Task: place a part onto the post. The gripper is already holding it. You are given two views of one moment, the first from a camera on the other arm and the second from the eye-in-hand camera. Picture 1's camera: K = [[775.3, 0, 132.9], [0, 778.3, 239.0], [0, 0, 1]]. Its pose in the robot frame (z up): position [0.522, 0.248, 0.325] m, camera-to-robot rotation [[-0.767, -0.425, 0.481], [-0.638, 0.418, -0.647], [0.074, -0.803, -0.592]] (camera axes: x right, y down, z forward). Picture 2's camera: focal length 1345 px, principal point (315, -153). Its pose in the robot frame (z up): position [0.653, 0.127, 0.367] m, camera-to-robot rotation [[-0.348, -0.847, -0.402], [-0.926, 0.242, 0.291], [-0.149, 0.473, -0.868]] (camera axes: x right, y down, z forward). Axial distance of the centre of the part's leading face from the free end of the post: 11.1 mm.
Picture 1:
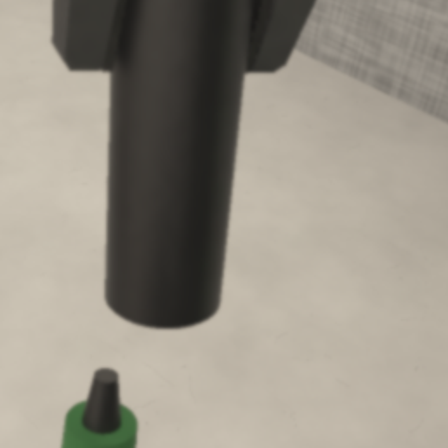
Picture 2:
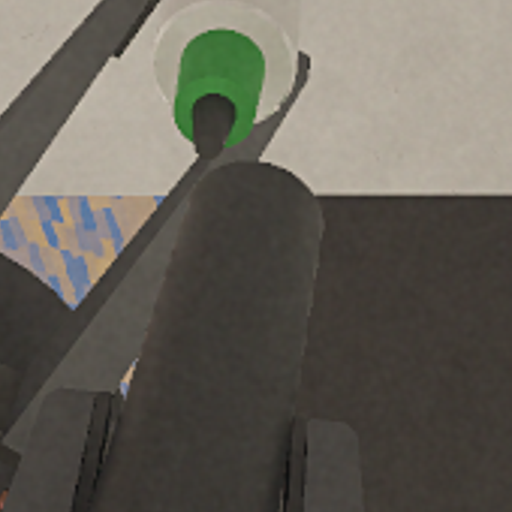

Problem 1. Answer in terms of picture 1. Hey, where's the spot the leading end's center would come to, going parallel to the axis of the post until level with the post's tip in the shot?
(152, 371)

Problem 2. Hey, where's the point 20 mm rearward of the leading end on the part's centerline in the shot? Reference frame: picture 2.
(224, 345)

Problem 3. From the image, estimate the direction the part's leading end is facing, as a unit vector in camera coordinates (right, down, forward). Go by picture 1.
[-0.04, 0.89, 0.46]

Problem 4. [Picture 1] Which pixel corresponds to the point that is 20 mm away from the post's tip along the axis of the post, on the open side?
(120, 236)

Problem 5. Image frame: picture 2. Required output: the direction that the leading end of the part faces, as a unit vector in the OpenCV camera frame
[0.10, -0.33, 0.94]

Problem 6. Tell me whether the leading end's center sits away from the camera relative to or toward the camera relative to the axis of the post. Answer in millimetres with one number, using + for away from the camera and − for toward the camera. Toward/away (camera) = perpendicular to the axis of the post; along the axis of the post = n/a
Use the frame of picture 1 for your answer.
+2

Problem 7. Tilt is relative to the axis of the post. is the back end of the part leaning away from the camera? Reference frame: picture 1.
no

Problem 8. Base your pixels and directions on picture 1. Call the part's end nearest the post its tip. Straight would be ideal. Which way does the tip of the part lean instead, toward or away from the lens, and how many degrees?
Away from the lens, 2°

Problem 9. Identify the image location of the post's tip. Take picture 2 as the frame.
(208, 147)

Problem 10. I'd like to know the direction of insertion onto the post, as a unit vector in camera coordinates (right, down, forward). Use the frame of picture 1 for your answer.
[-0.10, 0.90, 0.42]

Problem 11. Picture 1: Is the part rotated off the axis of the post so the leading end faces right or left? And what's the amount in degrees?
3° right

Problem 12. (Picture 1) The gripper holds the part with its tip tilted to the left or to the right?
The tip is tilted to the right.

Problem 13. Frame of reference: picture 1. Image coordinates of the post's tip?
(106, 375)

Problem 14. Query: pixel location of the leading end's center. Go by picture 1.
(162, 298)

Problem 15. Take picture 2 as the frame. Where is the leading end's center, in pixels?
(254, 218)

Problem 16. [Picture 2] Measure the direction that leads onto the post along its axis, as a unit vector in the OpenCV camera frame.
[0.03, -0.34, 0.94]

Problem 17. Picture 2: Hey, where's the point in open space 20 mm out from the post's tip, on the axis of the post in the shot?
(187, 255)

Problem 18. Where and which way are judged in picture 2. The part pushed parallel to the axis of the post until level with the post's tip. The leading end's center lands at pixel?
(261, 161)
